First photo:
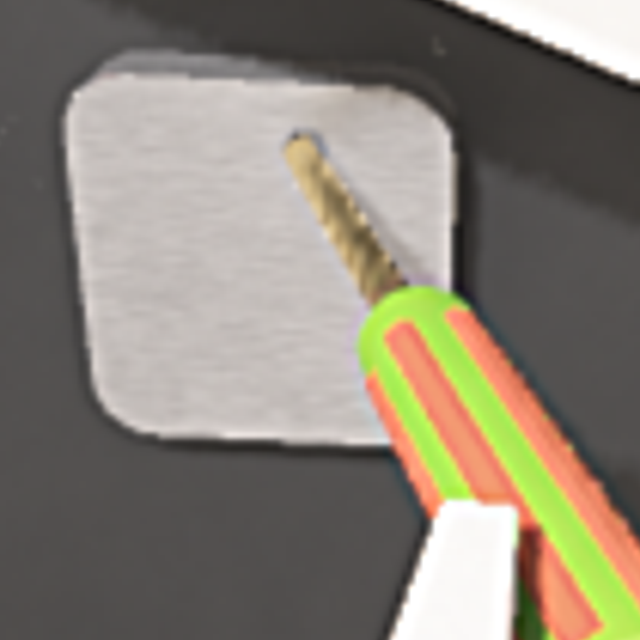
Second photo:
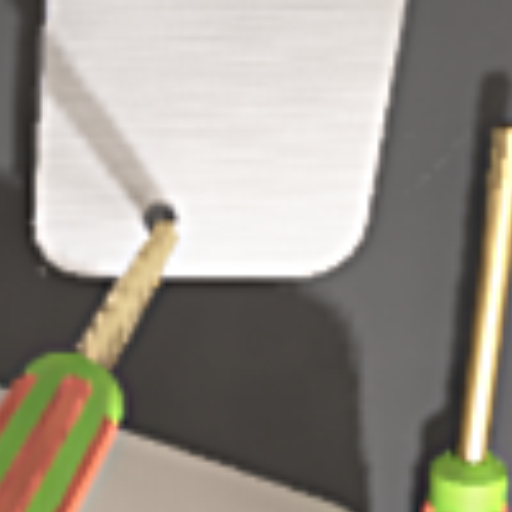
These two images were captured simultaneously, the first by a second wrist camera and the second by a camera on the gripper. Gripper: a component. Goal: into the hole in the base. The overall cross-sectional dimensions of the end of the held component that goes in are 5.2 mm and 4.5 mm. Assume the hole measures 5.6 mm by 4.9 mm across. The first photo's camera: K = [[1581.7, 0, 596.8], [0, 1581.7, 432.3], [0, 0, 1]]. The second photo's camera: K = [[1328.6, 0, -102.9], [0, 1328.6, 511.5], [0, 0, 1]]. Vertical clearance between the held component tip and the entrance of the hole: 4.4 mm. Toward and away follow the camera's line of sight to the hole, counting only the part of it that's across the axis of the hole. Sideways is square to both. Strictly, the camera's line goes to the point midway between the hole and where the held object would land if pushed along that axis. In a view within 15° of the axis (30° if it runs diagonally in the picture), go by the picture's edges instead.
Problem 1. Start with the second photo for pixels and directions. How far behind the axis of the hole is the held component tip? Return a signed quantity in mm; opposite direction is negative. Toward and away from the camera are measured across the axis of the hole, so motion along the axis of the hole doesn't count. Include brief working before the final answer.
The second photo: leading end at (164, 235), hole at (160, 219)
The first photo: leading end at (300, 153), hole at (306, 151)
Let g be the gap along the axis, d the offset away from the second photo's camera, and s the offset to the right in the second photo
s ≈ -0.7 mm
In the second photo it looks 2.6 mm out along the axis: 0.35 g + 0.94 d = 2.6
In the first photo it looks 0.6 mm out along the axis: 0.38 g - 0.5 d + 0.78 s = 0.6
Solving: g = 4.5 mm, d = 1.1 mm
Final answer: 1.1
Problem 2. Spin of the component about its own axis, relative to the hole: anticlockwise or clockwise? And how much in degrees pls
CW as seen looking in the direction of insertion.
Unclear from this view: probably between 13 deg clockwise and 26 deg anticlockwise. A closer look or another angle would help.
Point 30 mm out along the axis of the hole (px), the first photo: (268, 233)
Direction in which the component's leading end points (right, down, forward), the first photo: [-0.35, -0.46, 0.82]
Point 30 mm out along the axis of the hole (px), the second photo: (196, 282)
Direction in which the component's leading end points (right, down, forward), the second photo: [0.35, -0.49, 0.80]
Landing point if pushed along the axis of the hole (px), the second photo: (160, 227)
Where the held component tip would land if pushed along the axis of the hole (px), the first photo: (305, 142)
